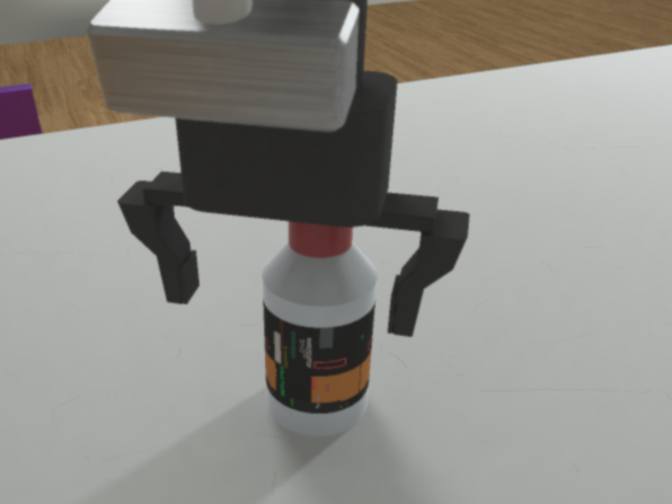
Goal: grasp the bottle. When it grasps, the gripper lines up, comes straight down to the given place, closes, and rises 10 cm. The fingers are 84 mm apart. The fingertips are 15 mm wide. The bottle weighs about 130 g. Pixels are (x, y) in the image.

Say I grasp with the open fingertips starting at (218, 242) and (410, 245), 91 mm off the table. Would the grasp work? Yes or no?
Yes
